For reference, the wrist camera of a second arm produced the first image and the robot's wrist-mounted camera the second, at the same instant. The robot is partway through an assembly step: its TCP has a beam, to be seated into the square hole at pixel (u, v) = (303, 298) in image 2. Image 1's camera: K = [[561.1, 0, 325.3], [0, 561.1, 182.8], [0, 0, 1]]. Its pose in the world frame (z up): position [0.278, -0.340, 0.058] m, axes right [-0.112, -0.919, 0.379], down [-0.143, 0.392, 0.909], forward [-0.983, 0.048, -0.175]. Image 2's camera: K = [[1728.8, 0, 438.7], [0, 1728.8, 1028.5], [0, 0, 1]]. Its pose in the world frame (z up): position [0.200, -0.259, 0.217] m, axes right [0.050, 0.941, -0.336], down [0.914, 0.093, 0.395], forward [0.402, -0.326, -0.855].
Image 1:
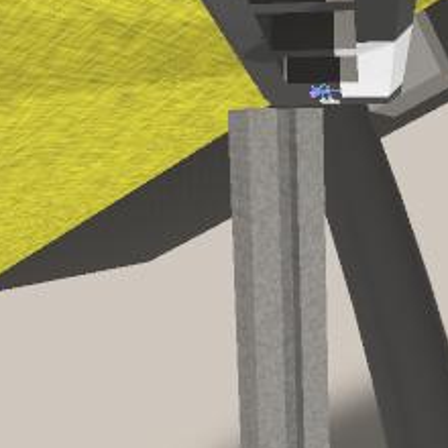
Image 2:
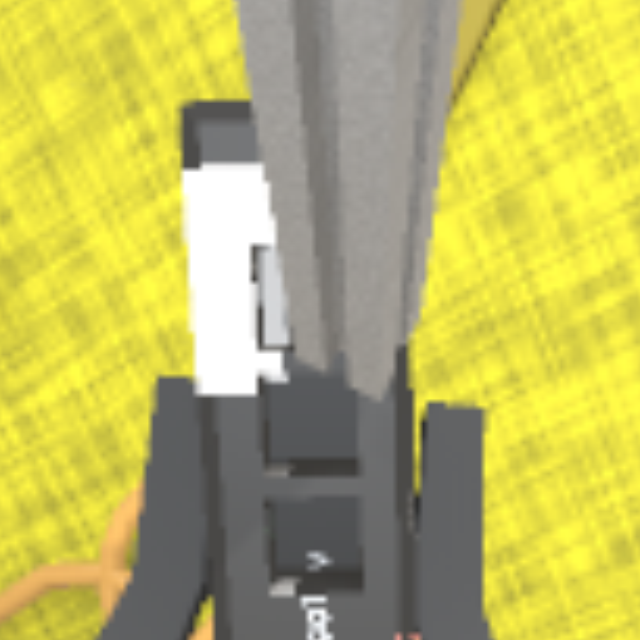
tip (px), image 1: [273, 109]
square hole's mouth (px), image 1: [319, 70]
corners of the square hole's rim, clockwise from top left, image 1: [274, 57], [356, 55], [358, 82], [286, 83]
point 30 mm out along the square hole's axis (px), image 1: [318, 286]
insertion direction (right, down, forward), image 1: [0.00, -0.99, 0.14]
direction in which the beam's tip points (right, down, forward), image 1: [-0.02, -0.99, -0.11]
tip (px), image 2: [358, 336]
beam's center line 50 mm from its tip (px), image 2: [356, 183]
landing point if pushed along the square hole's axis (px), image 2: [357, 334]
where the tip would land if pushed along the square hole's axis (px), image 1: [274, 62]
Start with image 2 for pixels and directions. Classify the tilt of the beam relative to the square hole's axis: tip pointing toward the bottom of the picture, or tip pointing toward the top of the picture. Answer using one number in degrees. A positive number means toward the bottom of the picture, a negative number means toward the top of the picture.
15
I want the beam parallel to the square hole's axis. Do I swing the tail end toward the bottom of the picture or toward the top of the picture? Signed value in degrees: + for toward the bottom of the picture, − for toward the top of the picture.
15
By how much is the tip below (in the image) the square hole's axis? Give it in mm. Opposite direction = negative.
3.7
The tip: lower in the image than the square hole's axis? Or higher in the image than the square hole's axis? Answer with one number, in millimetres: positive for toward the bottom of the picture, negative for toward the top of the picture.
3.7
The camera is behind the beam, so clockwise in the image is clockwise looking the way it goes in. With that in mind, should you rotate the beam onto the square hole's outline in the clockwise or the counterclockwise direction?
Rotate it in the counterclockwise direction.
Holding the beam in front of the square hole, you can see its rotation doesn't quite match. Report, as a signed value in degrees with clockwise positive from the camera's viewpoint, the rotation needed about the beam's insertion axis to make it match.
-28 degrees
